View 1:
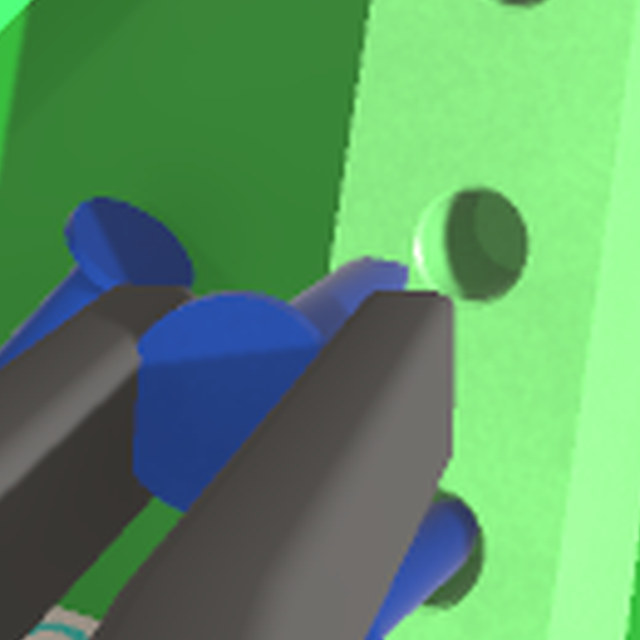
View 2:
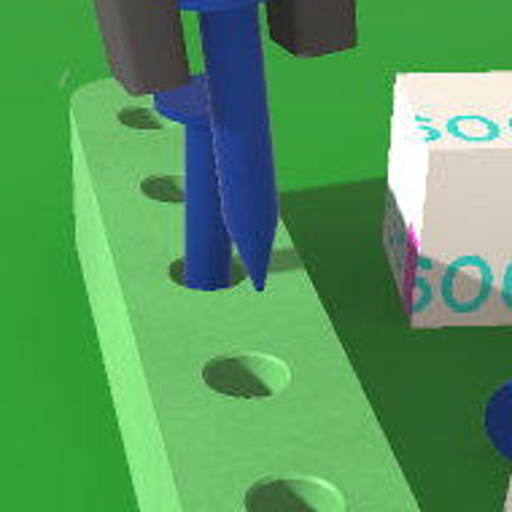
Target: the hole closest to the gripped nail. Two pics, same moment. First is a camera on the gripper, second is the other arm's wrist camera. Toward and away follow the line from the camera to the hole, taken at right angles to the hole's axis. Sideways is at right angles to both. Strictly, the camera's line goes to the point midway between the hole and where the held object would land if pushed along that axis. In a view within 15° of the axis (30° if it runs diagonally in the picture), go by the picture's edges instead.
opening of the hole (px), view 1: (471,245)
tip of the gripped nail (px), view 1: (403,269)
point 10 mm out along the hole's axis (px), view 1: (409,277)
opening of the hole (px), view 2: (246,374)
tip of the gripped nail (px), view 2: (259,289)
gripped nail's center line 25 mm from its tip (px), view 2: (229,22)
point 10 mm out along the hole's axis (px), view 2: (249,279)
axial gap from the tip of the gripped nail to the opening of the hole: 9.0 mm
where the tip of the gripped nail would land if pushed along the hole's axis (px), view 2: (257,374)
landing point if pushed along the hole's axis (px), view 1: (458,241)
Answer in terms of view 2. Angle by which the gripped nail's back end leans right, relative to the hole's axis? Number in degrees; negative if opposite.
-7.3
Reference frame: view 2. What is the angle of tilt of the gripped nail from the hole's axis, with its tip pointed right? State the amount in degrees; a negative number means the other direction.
+7.3
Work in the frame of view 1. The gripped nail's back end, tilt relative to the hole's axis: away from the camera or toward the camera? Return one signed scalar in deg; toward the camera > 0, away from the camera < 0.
+6.1
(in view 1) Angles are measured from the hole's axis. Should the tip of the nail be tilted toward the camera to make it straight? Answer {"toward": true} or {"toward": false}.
{"toward": true}
